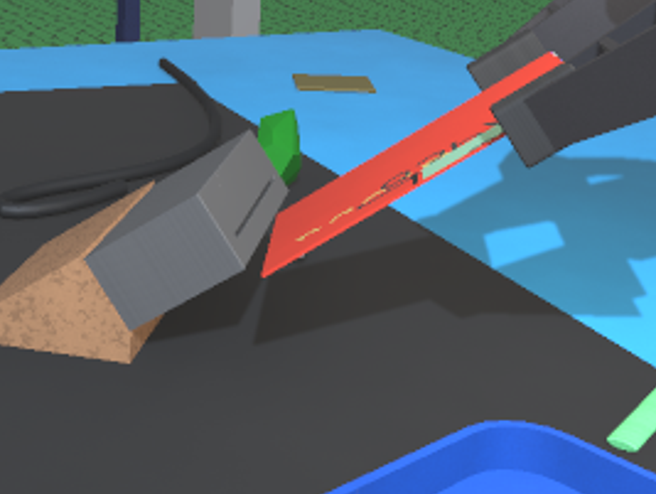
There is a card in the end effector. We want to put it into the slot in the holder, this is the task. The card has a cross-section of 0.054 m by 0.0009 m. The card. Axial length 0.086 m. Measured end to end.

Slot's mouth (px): [256, 204]
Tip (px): [270, 243]
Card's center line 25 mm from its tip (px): [353, 194]
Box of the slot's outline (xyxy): [236, 176, 274, 236]
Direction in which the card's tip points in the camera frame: [-0.83, 0.53, 0.21]
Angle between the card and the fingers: 0 degrees
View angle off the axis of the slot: 72 degrees
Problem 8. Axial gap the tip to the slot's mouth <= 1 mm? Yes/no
No
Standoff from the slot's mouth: 6 mm
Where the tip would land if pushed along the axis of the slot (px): [251, 253]
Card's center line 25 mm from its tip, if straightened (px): [353, 198]
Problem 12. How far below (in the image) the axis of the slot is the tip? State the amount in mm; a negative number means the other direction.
+11
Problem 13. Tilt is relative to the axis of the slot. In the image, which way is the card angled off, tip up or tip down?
Tip down
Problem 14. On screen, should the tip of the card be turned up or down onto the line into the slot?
up
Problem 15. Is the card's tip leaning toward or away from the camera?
It's leaning toward the camera.
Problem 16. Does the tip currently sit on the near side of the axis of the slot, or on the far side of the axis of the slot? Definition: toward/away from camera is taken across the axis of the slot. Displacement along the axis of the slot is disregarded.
Near side
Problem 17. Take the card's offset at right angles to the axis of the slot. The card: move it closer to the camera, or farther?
Farther
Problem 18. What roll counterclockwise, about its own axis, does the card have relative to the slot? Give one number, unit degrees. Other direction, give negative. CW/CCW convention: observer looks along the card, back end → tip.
+1
